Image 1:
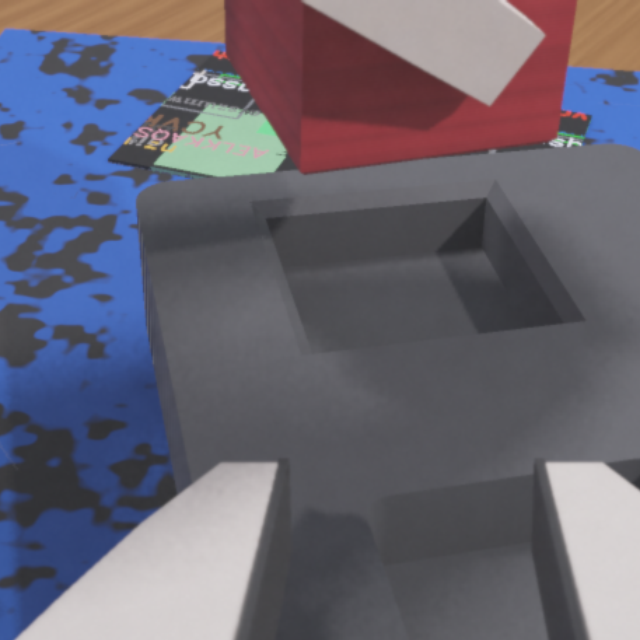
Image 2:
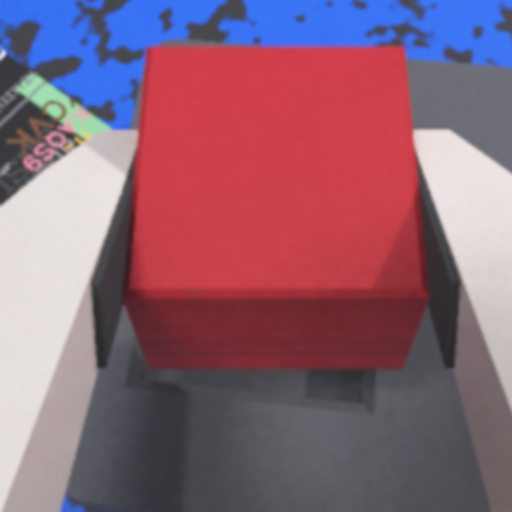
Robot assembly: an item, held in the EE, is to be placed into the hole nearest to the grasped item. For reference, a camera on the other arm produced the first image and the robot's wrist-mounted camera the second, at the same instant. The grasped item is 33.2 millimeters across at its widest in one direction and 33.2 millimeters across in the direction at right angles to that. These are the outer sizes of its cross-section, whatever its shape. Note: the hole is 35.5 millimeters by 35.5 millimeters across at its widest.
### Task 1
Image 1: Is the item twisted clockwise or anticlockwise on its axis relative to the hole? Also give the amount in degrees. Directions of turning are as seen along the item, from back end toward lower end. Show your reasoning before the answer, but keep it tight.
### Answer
Across its lower end, its midline runs from x=266, y=114 to x=494, y=88
Matched to the hole, that would run from x=263, y=108 to x=499, y=93
So it's rolled about 6° anticlockwise
Final answer: 6° anticlockwise
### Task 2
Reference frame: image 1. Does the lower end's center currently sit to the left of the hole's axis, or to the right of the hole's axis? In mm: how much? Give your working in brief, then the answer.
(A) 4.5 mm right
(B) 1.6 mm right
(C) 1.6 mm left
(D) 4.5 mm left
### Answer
Lower end at x=384, y=100, hole at x=408, y=257
Gap along the axis ≈ 26.7 mm
Pushed straight in, it lands at x=376, y=273
Its miss has a component of 31.4 px to the left
Scale that way ≈ 7.0 px/mm
Offset = 31.4 / 7.0 = 4.5 mm
Final answer: D
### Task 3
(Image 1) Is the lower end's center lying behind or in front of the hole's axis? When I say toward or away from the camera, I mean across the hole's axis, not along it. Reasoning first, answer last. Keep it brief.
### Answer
Image 1: lower end at x=384, y=100, hole at x=408, y=257
Image 2: lower end at x=275, y=251, hole at x=262, y=280
Let g be the gap along the axis, d the offset away from image 1's camera, and s the offset to the right in image 1
s ≈ -4.5 mm
In image 1 it looks 20.0 mm out along the axis: 0.84 g + 0.54 d + 0.01 s = 20.0
In image 2 it looks 2.0 mm across the axis (right is positive): -0.9 d + 0.43 s = 2.0
Solving: g = 26.7 mm, d = -4.4 mm
Final answer: In front
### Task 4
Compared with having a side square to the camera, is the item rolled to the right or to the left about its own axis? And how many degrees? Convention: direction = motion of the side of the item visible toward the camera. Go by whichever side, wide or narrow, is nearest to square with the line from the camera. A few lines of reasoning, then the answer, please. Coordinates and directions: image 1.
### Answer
Across its lower end, its midline runs from x=266, y=114 to x=494, y=88
Square to the camera, that would run from x=262, y=92 to x=505, y=108
So it's rolled about 22° to the right
Final answer: 22° right
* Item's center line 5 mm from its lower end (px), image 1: x=386, y=65
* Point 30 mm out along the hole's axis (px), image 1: x=420, y=64
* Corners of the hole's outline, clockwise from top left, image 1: x=265, y=206, x=487, y=186, x=567, y=314, x=313, y=344
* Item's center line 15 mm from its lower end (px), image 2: x=275, y=205
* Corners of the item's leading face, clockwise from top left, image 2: x=171, y=153, x=379, y=153, x=395, y=364, x=156, y=364
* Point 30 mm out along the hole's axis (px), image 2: x=259, y=204
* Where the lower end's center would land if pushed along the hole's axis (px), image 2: x=276, y=314
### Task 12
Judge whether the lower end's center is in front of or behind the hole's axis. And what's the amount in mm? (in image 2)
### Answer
5.9 mm in front
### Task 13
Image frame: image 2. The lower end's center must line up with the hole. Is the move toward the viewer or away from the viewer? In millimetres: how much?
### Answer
5.9 mm away
